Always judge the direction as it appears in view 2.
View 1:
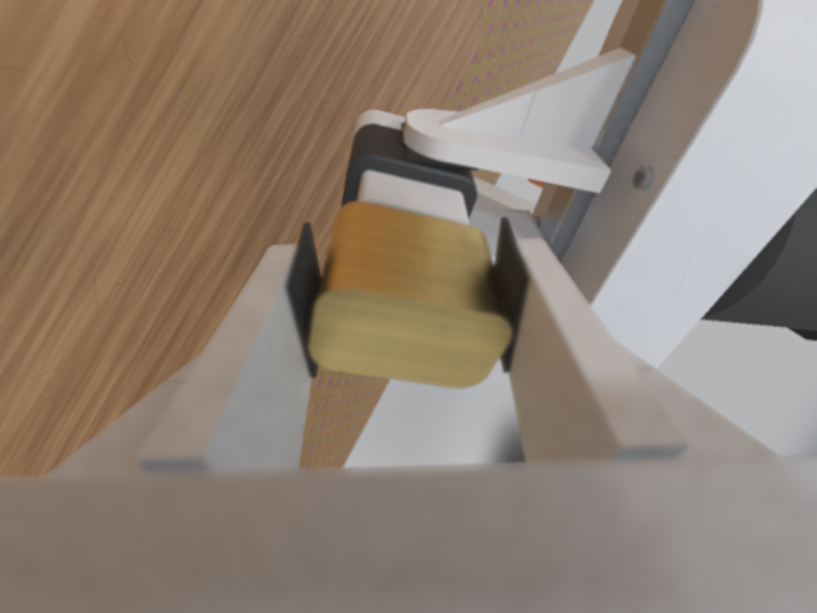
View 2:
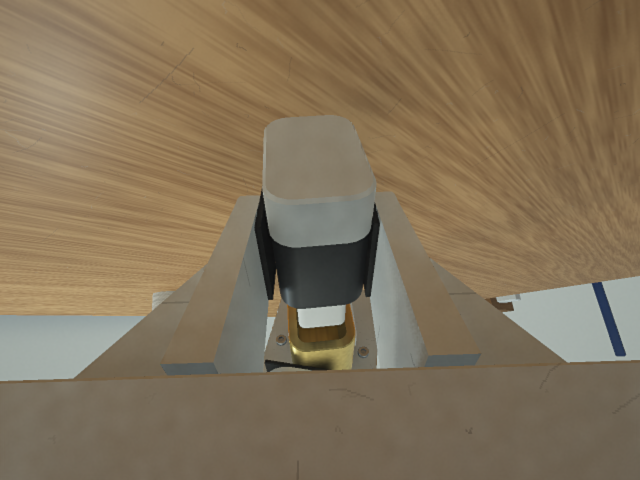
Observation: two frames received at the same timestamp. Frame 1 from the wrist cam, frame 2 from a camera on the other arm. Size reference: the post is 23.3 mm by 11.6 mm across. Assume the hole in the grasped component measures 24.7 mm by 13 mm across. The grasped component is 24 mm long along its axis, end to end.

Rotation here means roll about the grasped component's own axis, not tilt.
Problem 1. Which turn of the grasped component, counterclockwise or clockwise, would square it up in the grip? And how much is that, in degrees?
Clockwise, 16°
